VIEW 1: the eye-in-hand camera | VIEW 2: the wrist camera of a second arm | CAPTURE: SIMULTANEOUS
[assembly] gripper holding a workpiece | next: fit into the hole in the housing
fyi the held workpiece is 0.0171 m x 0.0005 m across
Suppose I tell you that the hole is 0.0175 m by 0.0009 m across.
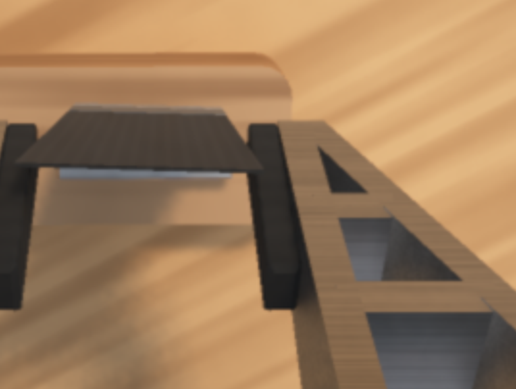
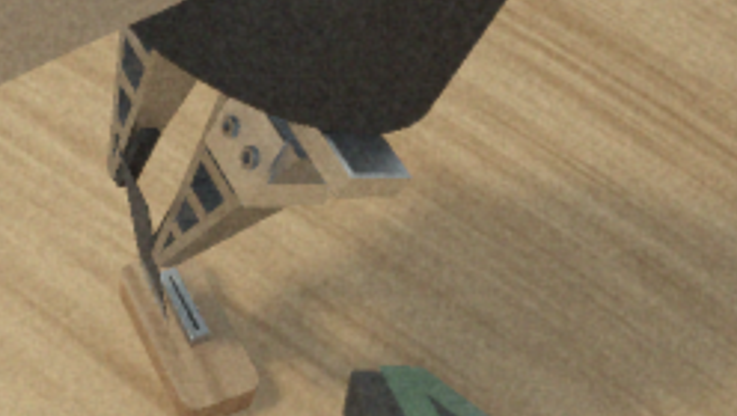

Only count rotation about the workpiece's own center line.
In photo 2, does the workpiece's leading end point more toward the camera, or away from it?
Away
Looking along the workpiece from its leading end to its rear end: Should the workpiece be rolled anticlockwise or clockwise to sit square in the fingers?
Clockwise
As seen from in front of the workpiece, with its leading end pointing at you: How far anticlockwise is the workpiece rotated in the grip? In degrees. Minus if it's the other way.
2
